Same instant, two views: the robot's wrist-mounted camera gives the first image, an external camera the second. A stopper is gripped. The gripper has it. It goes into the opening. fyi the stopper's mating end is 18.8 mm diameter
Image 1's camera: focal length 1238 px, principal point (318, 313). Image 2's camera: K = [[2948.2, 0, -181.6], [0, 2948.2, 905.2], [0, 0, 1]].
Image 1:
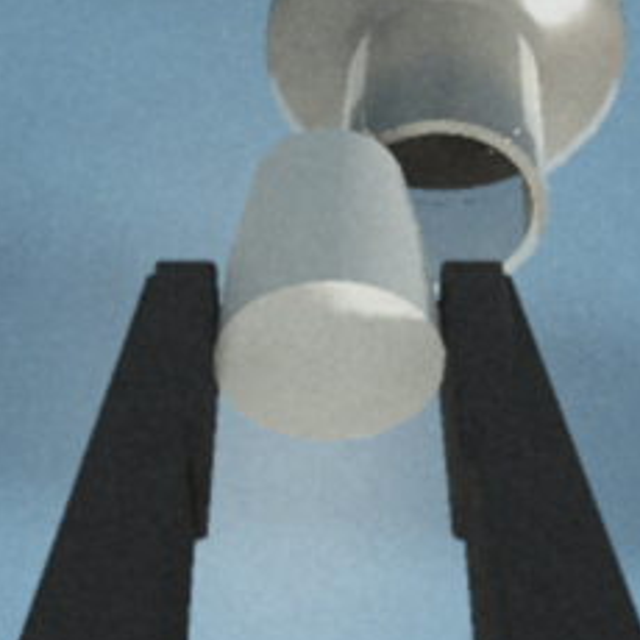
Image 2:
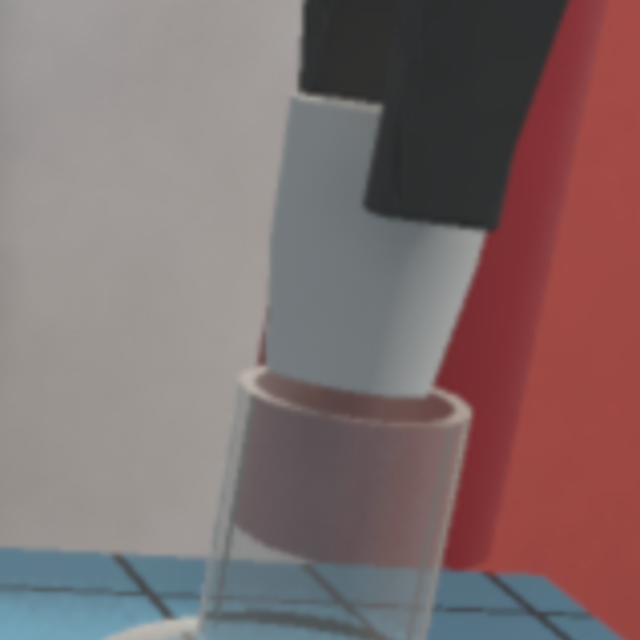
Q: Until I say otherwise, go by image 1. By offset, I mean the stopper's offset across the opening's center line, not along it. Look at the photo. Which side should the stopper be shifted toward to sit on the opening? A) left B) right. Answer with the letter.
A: B
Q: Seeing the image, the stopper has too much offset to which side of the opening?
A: The left
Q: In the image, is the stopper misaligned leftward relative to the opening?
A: Yes
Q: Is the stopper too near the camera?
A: Yes
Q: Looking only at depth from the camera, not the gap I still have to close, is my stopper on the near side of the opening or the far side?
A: It's on the near side.
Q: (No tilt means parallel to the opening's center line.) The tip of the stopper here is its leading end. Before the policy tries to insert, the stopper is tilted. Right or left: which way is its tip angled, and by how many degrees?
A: Left, 5 degrees
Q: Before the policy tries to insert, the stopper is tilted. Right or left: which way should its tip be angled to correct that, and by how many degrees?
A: Right, 5 degrees
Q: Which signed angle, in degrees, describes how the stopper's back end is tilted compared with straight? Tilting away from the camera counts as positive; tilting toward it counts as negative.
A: +3°
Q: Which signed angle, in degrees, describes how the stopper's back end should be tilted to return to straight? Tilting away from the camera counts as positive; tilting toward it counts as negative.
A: -3°
